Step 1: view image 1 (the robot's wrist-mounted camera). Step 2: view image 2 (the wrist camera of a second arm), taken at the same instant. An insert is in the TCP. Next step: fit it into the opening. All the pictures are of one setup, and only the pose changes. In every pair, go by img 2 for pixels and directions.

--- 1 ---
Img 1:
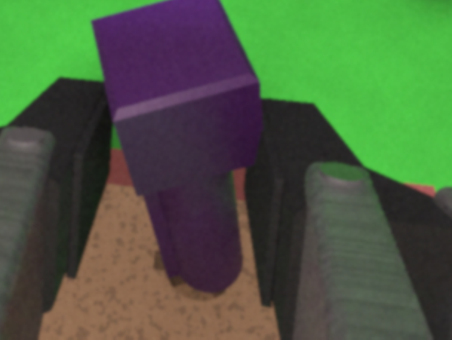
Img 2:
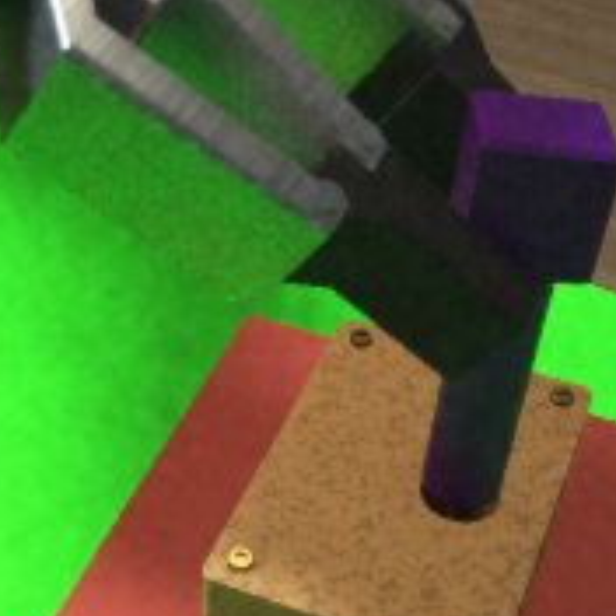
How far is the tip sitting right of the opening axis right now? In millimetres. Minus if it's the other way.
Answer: -0.3
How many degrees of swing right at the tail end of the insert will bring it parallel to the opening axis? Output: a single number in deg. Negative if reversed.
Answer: -1
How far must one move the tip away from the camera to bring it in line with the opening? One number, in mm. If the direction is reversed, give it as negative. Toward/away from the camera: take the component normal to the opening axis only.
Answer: 1.9
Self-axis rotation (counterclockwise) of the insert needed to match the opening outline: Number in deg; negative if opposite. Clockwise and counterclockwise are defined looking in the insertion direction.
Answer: -19
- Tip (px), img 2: [460, 485]

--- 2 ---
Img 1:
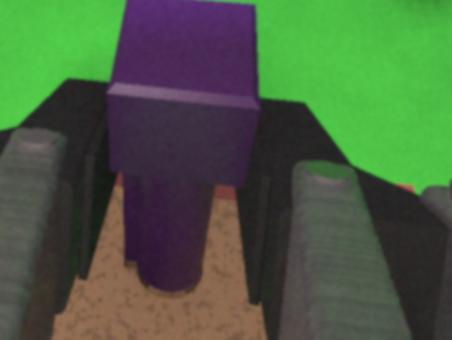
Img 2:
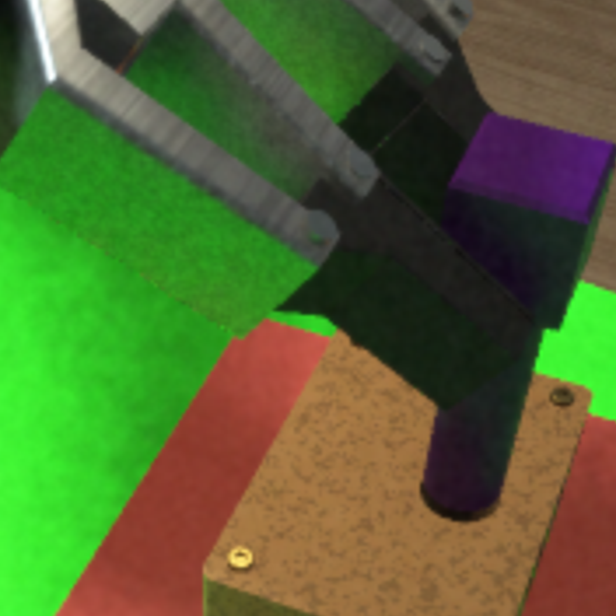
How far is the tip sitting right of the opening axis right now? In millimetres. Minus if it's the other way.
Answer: 0.0
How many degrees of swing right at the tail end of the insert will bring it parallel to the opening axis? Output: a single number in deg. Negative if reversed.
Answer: 0
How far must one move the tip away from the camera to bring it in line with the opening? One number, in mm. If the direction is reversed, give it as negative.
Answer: -0.1
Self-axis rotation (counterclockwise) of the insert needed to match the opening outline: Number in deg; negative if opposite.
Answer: 0
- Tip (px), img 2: [462, 484]

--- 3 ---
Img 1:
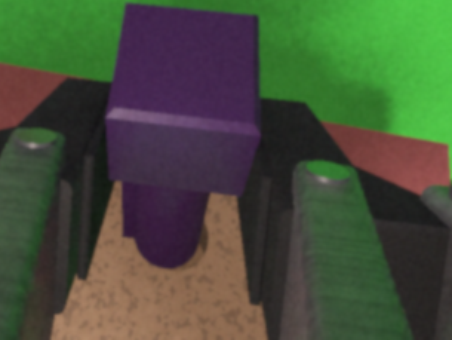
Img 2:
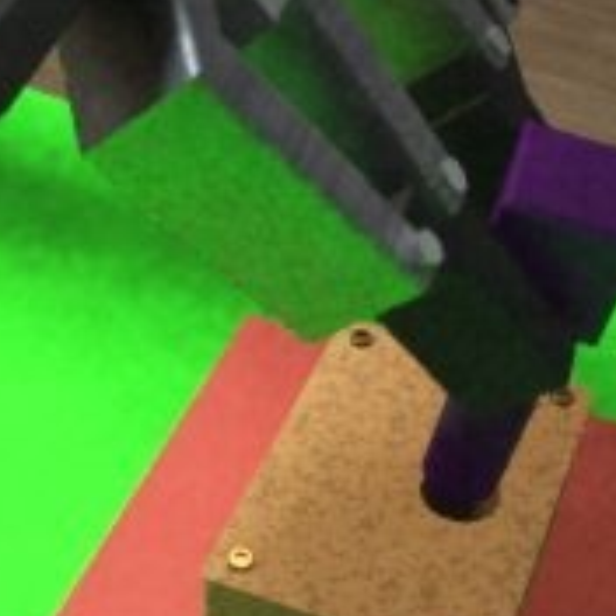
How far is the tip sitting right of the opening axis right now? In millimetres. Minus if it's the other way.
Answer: -0.8
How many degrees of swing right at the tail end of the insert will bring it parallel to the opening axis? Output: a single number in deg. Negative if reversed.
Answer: -7
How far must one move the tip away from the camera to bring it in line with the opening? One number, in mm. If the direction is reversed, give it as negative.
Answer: -1.9
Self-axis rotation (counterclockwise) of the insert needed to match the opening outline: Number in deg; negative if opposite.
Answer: -6
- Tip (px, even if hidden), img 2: [459, 474]

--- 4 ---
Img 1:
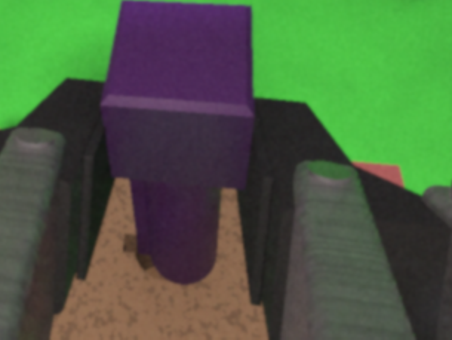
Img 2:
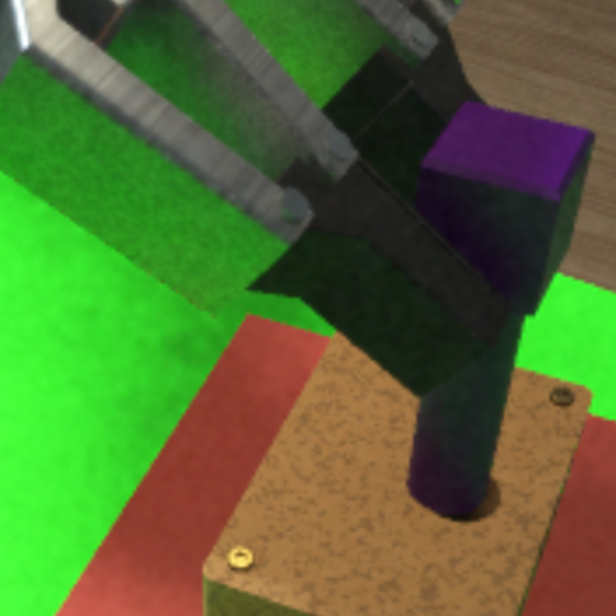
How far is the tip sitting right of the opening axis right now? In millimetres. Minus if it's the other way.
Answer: -2.6
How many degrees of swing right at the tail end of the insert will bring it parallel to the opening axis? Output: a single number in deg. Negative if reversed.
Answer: 1
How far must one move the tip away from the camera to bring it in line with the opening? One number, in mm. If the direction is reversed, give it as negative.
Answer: 3.1
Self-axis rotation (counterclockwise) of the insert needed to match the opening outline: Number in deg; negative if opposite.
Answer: 2
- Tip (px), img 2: [446, 489]

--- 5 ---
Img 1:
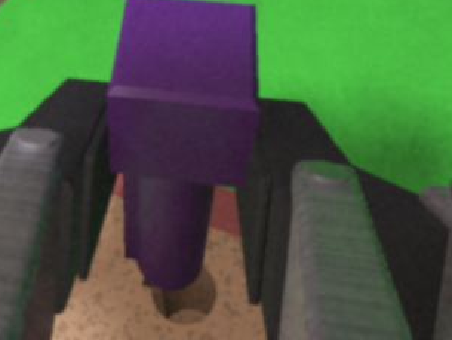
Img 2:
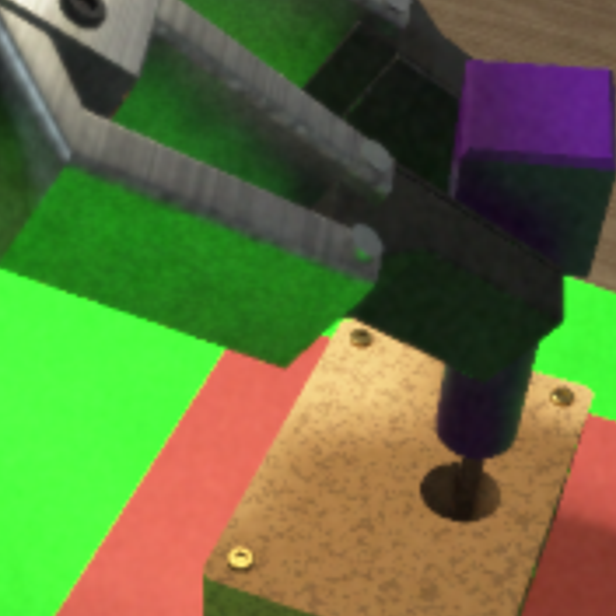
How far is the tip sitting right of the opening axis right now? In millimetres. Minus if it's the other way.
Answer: 0.2
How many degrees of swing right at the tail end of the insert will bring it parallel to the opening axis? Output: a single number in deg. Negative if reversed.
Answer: 1
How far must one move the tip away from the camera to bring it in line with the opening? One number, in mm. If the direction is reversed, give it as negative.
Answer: -2.4
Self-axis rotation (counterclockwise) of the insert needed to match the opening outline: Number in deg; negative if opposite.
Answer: -15
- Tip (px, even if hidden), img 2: [475, 429]
